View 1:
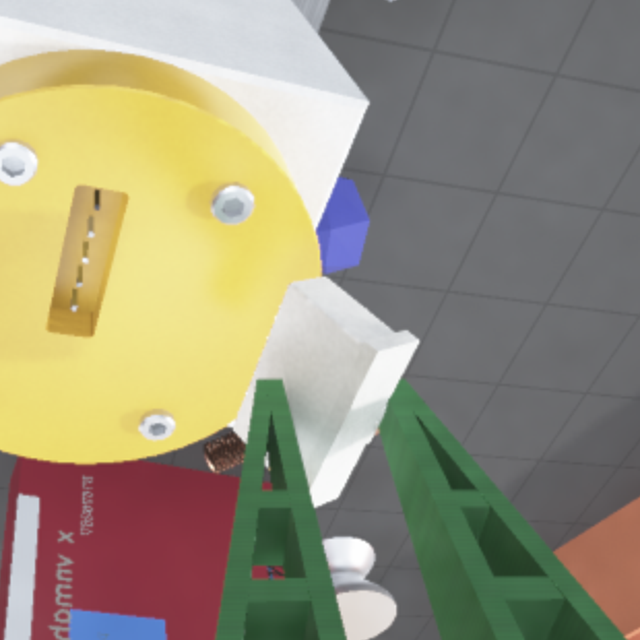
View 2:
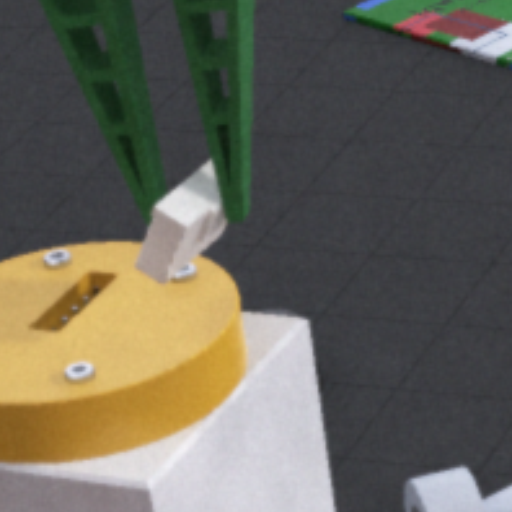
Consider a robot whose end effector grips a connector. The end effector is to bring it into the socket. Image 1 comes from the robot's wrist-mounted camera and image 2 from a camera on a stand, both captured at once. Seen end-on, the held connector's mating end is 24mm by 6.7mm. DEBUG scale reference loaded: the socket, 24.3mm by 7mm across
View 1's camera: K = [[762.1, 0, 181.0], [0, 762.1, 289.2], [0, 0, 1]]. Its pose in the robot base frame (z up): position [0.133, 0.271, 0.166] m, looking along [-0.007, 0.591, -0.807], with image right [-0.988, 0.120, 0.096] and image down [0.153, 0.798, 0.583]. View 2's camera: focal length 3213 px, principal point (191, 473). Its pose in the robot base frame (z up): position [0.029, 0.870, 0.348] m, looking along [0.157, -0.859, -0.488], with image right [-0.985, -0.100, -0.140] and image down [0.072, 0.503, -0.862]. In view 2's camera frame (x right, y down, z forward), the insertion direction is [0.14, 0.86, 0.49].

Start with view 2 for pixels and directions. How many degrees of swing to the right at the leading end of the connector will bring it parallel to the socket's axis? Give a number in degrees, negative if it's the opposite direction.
25
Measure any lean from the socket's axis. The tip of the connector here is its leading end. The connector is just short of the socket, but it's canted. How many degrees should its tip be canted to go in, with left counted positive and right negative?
-25°
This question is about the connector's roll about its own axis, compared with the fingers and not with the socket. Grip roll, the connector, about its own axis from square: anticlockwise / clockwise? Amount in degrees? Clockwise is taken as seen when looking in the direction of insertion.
16° clockwise
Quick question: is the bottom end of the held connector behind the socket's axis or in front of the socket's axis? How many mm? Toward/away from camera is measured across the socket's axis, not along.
13.6 mm in front
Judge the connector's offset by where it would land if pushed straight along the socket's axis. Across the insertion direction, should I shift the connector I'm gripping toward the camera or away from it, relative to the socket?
I should shift it away from the camera.
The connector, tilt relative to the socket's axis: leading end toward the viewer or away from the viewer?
away
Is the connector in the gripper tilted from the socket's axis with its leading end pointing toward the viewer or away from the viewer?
away
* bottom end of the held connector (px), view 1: (276, 355)
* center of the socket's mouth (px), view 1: (85, 266)
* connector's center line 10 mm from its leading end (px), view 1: (328, 405)
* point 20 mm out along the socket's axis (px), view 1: (84, 364)
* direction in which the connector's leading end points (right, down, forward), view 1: [-0.55, -0.55, 0.62]
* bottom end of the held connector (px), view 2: (178, 250)
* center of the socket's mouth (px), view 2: (73, 301)
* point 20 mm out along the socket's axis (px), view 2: (57, 206)
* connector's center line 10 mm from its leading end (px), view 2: (195, 209)
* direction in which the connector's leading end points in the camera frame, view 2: [-0.31, 0.72, 0.62]
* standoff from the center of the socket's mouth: 13.2 mm
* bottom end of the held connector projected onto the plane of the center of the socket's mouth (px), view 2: (188, 313)
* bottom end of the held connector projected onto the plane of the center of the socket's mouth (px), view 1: (258, 294)
